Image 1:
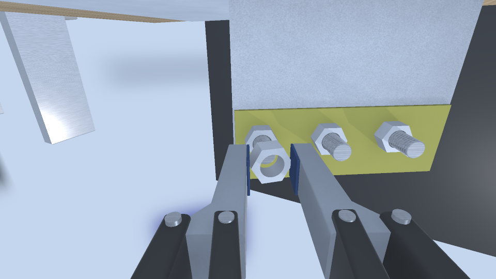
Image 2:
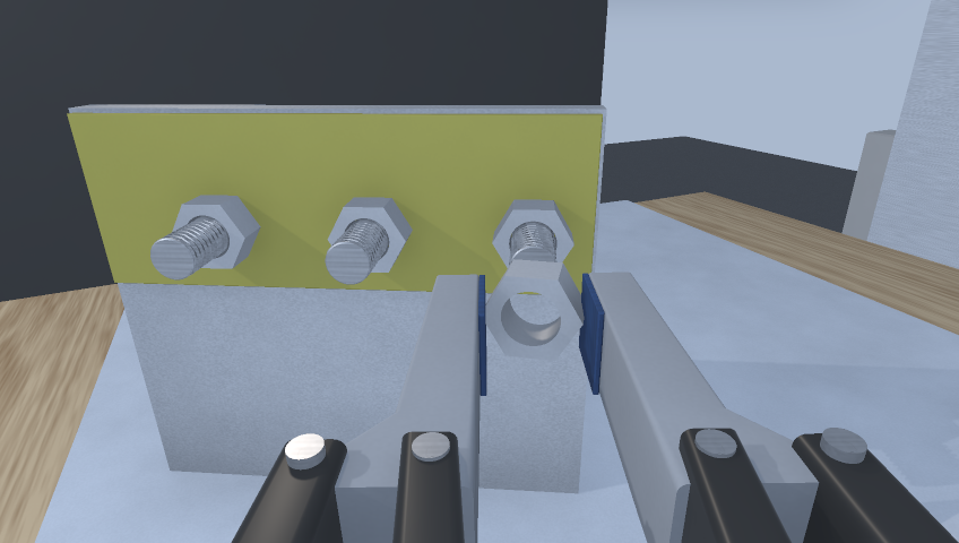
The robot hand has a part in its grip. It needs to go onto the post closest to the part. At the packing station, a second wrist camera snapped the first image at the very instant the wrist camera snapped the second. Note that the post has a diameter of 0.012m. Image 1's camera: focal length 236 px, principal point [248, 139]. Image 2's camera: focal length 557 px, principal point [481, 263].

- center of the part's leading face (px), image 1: [266, 157]
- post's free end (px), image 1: [266, 155]
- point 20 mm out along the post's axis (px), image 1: [271, 173]
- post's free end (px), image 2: [533, 268]
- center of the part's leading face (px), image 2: [537, 299]
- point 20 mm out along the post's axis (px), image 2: [533, 305]
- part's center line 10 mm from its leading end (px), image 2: [530, 319]
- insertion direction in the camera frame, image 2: [0.08, -0.38, 0.92]
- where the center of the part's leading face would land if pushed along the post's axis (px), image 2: [537, 283]
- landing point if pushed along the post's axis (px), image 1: [264, 150]
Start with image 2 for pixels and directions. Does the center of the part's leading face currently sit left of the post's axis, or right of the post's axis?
right
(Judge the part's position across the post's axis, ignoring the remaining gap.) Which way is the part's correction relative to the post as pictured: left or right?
Left
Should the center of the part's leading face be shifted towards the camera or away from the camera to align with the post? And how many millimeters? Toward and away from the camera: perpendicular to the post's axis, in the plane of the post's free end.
towards, 3.9 mm
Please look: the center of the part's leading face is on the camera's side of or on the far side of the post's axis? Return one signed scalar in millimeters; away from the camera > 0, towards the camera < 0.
3.9
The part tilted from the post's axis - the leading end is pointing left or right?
right
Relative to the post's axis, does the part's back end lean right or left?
left
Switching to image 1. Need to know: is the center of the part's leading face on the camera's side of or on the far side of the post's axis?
camera's side
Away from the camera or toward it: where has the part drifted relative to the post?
Toward it
